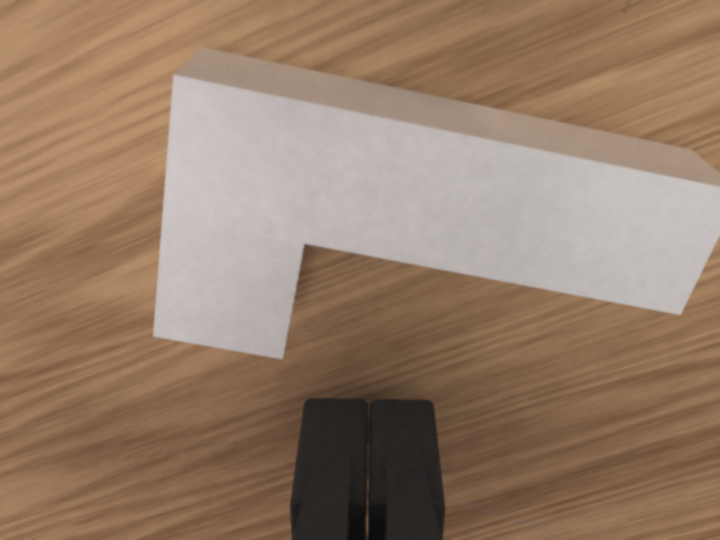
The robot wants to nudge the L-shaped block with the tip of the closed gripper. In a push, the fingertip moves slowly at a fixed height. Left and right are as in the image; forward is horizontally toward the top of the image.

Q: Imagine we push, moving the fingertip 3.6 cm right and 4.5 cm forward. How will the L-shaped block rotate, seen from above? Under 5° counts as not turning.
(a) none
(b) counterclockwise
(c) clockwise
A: b

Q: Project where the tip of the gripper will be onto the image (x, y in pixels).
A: (628, 192)

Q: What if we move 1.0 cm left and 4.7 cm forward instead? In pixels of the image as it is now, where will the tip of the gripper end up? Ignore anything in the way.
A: (301, 177)
